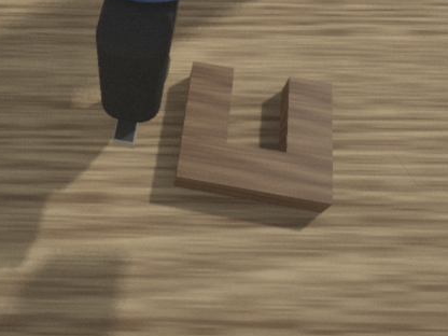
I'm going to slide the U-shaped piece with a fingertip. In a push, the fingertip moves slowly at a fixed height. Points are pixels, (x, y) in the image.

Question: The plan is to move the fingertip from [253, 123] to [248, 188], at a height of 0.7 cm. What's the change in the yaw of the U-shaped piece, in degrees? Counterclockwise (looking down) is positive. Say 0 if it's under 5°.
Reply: 0
